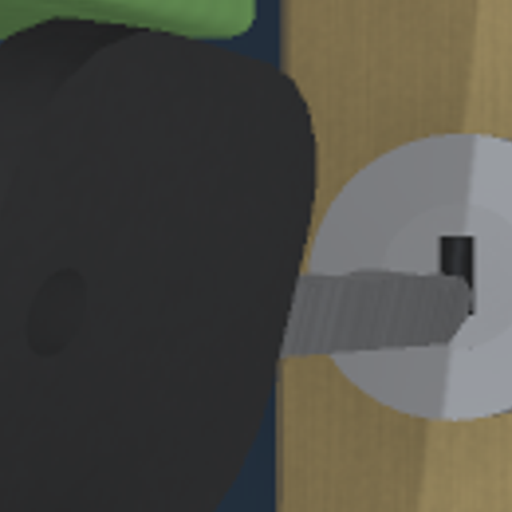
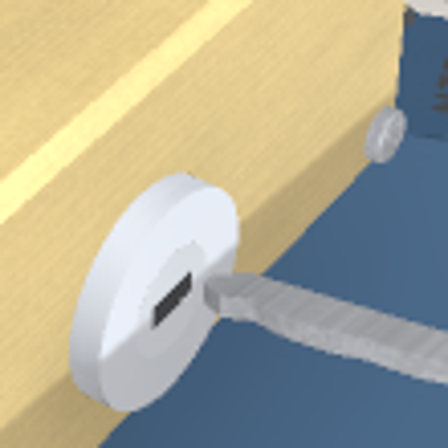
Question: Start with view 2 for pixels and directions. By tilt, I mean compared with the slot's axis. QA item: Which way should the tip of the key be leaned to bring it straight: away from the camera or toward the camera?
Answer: The tip should be leaned 9° toward the camera.

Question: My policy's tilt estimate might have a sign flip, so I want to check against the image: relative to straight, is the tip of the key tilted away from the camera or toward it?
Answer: The tip is tilted away from the camera.

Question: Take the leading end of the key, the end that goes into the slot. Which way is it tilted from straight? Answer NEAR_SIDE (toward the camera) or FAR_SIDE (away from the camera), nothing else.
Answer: FAR_SIDE

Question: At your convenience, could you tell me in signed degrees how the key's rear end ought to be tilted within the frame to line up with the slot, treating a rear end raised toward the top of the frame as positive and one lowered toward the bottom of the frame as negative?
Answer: -7°

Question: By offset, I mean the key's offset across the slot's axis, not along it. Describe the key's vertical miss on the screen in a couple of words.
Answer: Too far up

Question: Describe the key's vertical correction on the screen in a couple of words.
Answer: Move it down

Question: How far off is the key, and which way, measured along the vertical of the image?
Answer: 3 mm toward the top

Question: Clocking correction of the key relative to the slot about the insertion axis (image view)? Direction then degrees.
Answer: CCW 11 deg

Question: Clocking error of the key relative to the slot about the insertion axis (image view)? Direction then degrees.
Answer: CW 11 deg

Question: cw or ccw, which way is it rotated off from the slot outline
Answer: cw
